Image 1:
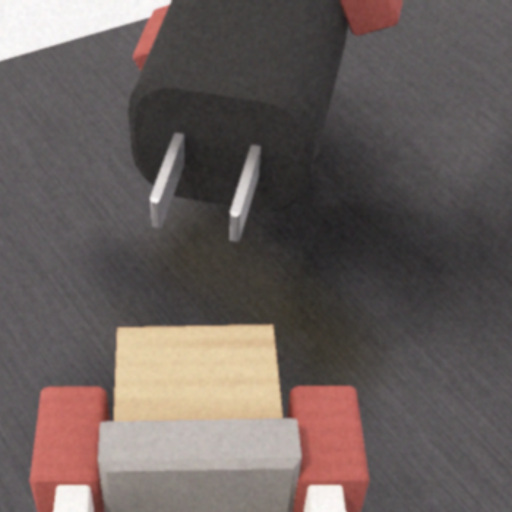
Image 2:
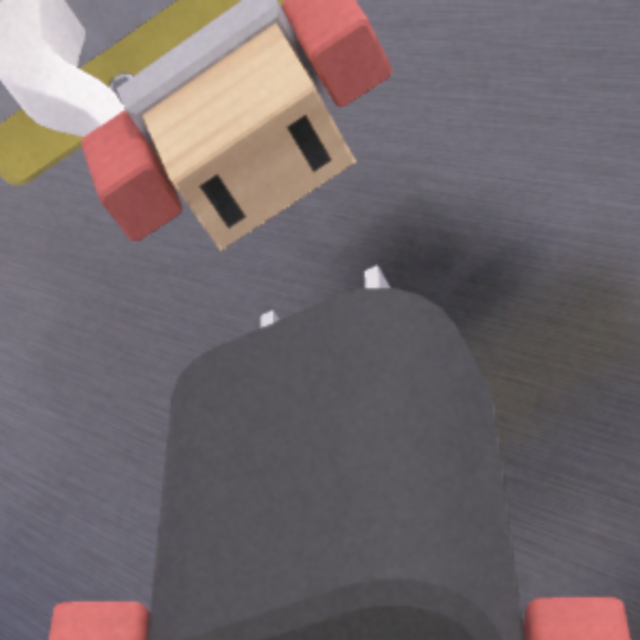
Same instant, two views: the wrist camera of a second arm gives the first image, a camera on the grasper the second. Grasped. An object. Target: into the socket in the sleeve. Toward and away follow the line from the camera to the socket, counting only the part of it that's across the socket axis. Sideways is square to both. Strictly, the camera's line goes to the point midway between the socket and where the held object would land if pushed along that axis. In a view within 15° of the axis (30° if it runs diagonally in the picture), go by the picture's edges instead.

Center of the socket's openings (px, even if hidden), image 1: (194, 356)
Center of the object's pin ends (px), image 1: (194, 221)
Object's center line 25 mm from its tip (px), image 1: (230, 114)
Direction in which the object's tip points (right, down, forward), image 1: [-0.25, 0.84, -0.48]
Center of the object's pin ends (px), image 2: (331, 309)
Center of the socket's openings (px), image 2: (266, 173)
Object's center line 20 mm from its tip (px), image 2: (333, 432)
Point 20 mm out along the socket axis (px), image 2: (313, 264)
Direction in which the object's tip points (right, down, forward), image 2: [0.02, -0.78, 0.63]
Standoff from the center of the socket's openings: 28.4 mm
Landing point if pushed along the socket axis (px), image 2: (262, 175)
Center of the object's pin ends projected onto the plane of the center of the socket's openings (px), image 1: (199, 356)
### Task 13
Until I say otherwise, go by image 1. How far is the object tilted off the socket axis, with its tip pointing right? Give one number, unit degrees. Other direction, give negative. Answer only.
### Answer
-16
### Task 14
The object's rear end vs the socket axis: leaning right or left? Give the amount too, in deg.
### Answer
16° right
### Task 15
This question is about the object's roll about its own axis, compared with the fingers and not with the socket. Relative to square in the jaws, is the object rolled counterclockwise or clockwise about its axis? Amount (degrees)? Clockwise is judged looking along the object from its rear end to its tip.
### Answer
26° counterclockwise
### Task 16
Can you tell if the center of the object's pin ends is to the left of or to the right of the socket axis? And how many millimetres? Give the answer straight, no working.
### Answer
0.6 mm right
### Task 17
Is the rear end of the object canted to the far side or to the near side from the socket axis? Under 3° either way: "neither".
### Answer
Near side
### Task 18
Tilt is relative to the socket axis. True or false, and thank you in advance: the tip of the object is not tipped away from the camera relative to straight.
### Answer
False
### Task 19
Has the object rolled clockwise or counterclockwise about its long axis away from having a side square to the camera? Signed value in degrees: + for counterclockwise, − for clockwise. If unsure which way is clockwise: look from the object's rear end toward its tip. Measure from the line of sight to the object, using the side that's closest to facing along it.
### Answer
-14
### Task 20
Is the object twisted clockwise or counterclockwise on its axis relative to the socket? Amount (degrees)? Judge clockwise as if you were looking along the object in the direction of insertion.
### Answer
0°
